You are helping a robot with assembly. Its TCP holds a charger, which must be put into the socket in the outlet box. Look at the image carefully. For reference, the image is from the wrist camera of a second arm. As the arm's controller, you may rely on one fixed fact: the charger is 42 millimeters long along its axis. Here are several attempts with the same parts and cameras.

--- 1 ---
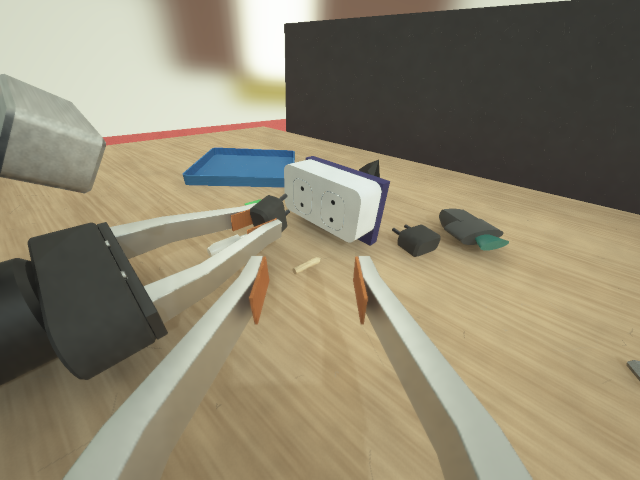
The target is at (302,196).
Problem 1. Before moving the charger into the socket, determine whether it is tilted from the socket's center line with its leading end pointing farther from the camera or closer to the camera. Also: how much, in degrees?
farther, 6°

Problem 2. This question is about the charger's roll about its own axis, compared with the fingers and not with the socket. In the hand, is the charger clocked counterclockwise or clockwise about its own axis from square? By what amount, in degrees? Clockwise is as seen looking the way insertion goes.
counterclockwise, 4°

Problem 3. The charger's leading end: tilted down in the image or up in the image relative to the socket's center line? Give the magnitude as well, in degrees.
up, 16°

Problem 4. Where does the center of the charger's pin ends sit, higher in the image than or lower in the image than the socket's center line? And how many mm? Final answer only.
lower, 1.0 mm
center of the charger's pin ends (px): (287,203)
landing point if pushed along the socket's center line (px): (303,197)
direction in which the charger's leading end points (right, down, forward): [0.50, -0.61, 0.62]
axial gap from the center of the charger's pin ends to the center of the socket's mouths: 22.8 mm

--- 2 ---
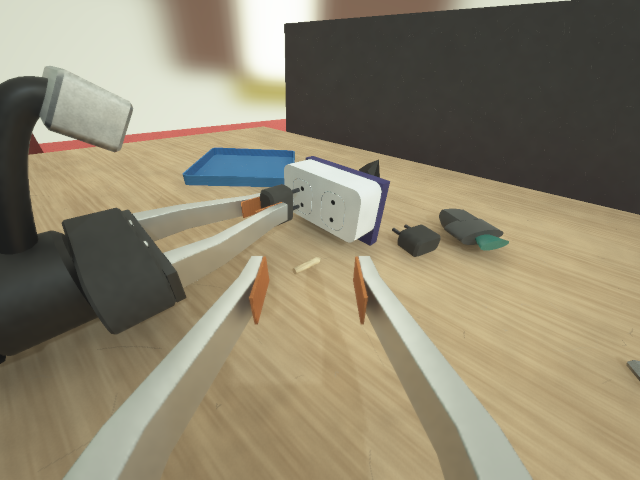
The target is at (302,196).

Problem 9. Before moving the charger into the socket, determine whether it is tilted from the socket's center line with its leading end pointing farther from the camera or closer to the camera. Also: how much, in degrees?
0°

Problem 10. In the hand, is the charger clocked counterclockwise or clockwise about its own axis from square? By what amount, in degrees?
0°

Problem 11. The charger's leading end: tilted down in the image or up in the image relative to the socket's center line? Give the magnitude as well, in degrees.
0°

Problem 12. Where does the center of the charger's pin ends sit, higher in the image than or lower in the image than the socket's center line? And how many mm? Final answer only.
0.0 mm
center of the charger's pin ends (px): (298,198)
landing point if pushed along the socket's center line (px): (302,196)
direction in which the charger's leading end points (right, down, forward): [0.69, -0.37, 0.62]
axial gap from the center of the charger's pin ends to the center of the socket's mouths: 4.9 mm

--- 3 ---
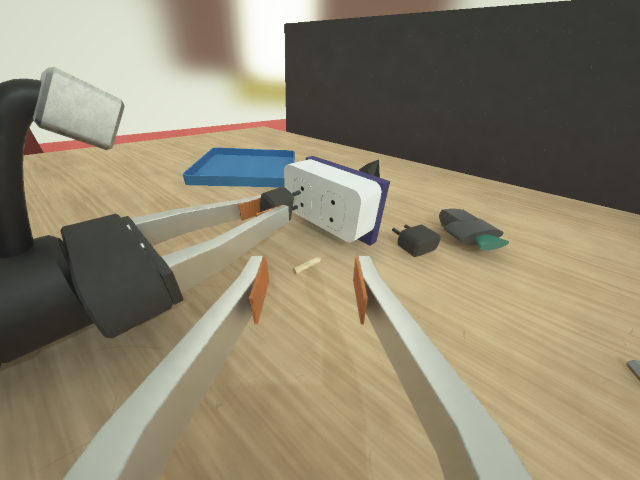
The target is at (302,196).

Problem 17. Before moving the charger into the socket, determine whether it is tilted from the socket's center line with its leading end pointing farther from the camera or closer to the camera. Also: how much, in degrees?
closer, 1°

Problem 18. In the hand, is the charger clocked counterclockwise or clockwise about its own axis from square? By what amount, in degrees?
clockwise, 17°

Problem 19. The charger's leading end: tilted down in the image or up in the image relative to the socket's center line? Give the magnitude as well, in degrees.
up, 2°

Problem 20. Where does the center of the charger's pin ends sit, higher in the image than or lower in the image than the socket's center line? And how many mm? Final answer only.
lower, 1.2 mm
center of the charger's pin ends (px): (298,199)
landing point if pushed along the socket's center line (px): (303,197)
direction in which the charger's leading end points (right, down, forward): [0.70, -0.40, 0.60]
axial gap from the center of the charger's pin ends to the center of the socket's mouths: 7.1 mm

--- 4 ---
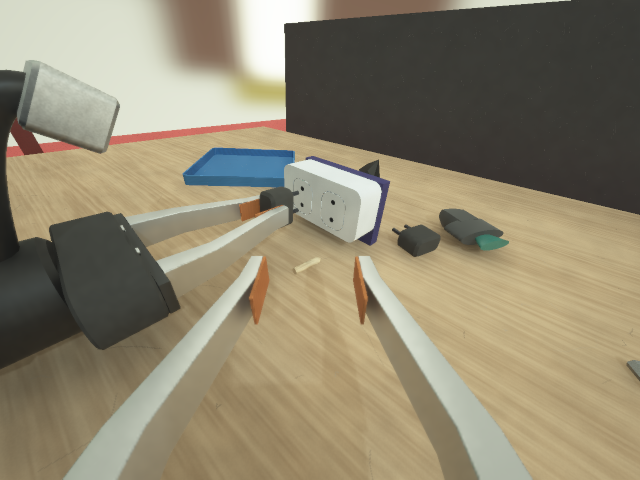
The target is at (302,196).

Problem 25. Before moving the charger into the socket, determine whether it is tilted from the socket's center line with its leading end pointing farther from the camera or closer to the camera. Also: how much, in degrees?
farther, 6°

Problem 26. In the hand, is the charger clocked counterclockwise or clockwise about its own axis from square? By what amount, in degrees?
counterclockwise, 3°

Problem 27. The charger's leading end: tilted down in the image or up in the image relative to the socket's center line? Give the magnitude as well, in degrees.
down, 1°

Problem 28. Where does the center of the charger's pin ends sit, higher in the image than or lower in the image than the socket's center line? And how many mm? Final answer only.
lower, 2.8 mm
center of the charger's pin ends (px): (297,201)
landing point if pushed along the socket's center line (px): (305,198)
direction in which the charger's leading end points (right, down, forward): [0.63, -0.35, 0.69]
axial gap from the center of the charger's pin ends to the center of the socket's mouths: 11.0 mm

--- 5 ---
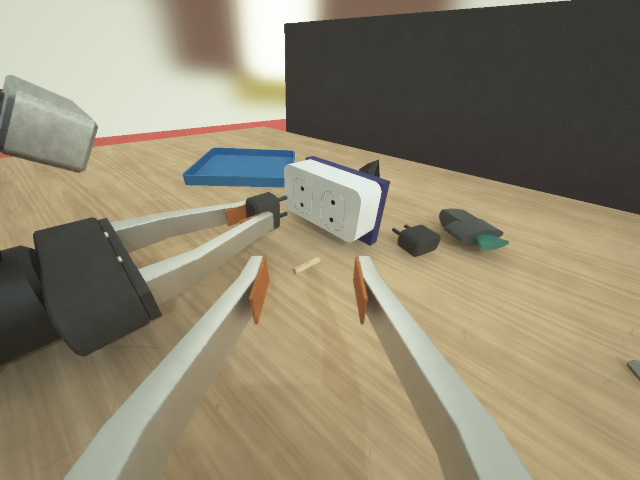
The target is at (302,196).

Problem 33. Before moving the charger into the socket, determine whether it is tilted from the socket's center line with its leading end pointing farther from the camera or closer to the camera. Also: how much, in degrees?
closer, 1°

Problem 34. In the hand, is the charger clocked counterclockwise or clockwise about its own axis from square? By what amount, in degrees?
0°

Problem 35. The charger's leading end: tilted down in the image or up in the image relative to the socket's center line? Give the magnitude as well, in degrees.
0°

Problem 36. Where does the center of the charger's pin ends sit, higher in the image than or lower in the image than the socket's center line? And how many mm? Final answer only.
lower, 3.0 mm
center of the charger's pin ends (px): (286,205)
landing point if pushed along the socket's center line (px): (300,200)
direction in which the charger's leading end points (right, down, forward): [0.70, -0.37, 0.61]
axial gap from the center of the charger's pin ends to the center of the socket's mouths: 19.7 mm

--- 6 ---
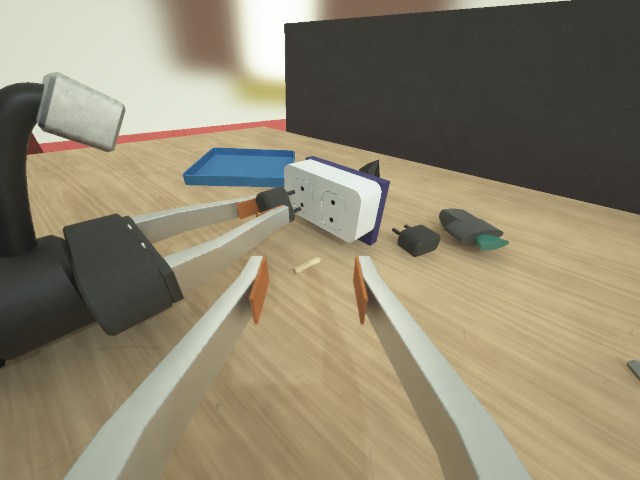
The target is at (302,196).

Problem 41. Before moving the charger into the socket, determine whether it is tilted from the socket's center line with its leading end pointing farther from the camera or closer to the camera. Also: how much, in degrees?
0°

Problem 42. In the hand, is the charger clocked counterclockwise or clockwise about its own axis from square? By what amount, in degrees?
counterclockwise, 28°

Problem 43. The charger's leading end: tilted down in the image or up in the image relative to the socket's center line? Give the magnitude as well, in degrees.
0°

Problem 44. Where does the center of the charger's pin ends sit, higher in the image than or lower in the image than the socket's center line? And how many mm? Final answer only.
lower, 1.6 mm
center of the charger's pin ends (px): (297,200)
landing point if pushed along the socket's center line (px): (301,198)
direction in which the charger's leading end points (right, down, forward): [0.69, -0.37, 0.62]
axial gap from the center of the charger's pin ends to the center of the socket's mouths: 6.3 mm

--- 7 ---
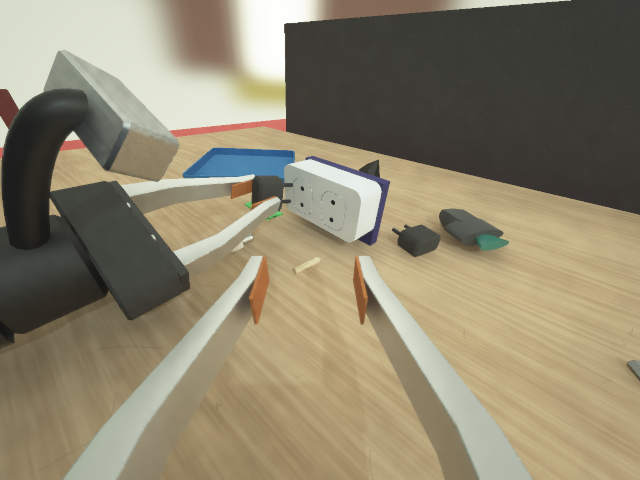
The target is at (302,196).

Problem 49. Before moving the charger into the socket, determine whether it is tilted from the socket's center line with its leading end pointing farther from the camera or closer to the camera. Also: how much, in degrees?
closer, 5°

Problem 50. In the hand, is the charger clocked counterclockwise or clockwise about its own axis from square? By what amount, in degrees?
counterclockwise, 20°

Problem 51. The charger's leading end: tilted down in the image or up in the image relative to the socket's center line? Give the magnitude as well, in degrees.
down, 13°

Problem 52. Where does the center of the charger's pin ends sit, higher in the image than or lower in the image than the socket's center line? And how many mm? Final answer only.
higher, 7.6 mm
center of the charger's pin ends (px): (291,193)
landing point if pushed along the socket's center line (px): (292,192)
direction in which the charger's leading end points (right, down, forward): [0.79, -0.16, 0.59]
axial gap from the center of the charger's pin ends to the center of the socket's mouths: 2.0 mm

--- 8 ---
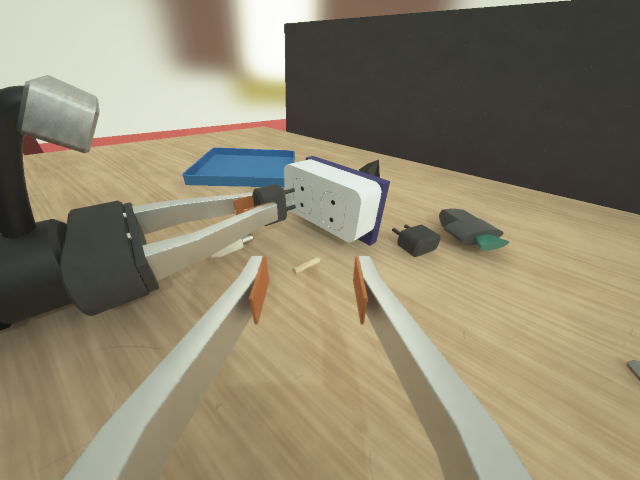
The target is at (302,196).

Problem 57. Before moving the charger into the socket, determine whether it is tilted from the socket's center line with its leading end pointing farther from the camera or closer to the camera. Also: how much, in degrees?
closer, 8°

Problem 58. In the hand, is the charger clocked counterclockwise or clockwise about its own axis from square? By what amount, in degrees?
counterclockwise, 3°

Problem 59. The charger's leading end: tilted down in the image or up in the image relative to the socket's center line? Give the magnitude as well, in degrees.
down, 3°

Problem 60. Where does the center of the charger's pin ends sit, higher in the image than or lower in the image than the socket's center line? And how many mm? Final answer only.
higher, 1.3 mm
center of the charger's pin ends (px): (294,198)
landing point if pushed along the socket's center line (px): (300,196)
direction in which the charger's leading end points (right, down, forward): [0.80, -0.33, 0.51]
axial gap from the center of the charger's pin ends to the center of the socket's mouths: 8.1 mm
